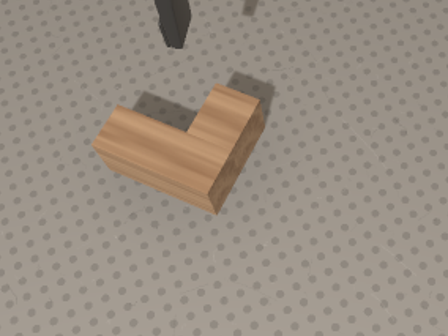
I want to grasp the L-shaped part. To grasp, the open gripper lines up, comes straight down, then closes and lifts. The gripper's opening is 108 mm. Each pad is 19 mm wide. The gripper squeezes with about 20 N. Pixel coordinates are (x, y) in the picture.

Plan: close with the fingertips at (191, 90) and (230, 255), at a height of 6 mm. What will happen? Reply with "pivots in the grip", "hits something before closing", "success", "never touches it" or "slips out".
success
